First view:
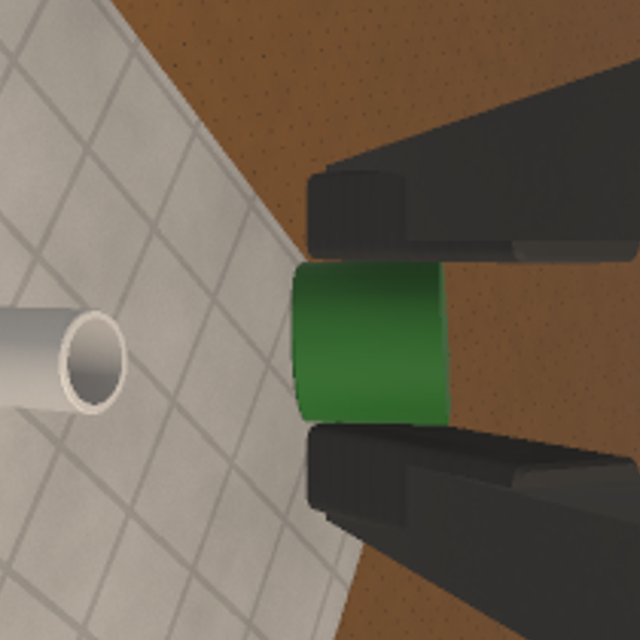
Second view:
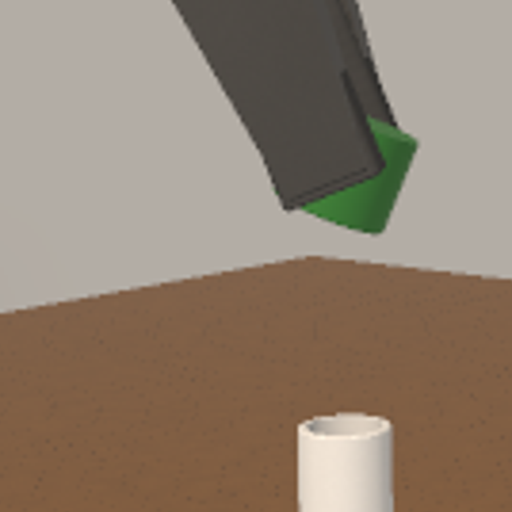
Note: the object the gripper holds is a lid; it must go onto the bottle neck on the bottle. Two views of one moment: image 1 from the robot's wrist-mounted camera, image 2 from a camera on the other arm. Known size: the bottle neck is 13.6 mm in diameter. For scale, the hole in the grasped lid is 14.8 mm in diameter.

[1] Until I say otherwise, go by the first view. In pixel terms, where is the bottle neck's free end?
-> (95, 361)

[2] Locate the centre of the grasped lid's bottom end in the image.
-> (301, 342)

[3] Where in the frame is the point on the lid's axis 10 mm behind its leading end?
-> (400, 341)

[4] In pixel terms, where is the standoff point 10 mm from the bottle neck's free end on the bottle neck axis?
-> (159, 365)

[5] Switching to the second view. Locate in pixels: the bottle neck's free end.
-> (344, 425)

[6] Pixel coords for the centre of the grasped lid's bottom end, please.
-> (328, 211)

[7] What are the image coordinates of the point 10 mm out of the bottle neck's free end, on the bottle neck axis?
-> (343, 356)

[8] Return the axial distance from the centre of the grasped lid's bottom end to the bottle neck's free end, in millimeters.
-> 31

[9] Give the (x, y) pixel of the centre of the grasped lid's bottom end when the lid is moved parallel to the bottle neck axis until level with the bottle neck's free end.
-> (332, 419)

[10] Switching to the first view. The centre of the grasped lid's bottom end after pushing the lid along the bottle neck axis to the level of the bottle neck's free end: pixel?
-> (83, 333)

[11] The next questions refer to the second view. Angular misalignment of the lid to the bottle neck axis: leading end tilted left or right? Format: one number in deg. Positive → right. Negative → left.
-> -22.8

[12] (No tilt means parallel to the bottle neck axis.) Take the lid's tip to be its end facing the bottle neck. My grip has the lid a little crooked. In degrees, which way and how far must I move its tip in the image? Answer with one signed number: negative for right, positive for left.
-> -22.8°

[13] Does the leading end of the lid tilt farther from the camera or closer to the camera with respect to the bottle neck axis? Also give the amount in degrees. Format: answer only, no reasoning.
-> 2.0° farther

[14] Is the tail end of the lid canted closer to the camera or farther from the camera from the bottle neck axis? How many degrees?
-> 2.0° closer

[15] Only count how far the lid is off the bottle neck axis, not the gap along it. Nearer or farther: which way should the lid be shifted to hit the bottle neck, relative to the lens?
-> Nearer

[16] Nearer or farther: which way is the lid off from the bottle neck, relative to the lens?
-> Farther
